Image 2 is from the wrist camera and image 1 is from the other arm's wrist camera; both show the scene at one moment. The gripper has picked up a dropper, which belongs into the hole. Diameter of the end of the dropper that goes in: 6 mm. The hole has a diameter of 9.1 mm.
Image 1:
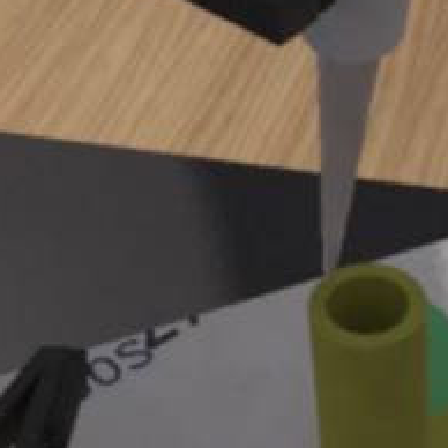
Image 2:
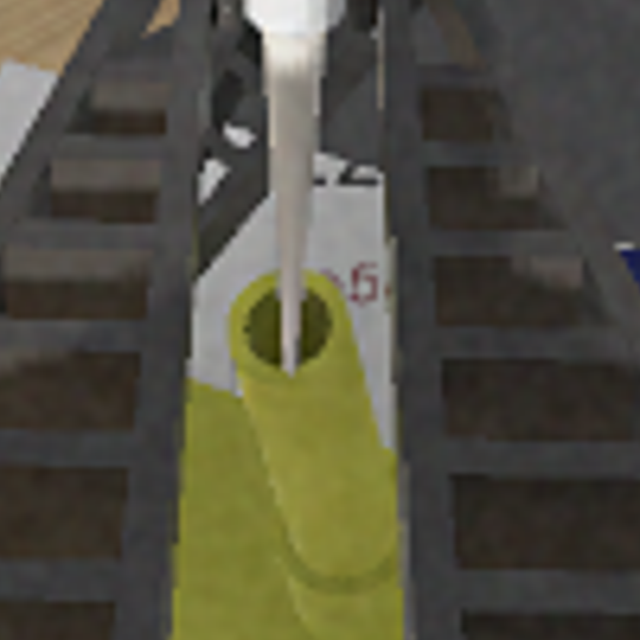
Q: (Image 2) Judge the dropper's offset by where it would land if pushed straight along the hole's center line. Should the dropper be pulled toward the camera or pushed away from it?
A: pushed
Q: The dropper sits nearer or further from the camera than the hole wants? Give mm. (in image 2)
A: Nearer, 5.2 mm.
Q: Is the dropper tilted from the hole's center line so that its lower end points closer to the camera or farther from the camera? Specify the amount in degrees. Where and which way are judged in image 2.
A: closer, 14°
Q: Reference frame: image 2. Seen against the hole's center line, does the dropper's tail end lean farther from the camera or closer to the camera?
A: farther
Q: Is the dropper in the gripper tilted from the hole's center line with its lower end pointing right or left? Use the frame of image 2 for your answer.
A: left
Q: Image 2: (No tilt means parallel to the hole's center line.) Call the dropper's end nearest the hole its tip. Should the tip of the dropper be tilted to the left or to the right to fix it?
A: The tip should be tilted to the right.
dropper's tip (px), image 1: [329, 275]
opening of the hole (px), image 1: [367, 304]
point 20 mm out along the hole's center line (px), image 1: [360, 160]
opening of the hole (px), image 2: [288, 325]
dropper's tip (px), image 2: [290, 368]
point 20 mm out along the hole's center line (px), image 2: [257, 219]
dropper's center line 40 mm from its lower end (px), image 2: [294, 41]
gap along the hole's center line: 1.3 mm
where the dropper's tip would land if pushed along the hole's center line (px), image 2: [292, 375]
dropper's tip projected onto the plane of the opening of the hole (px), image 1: [330, 283]
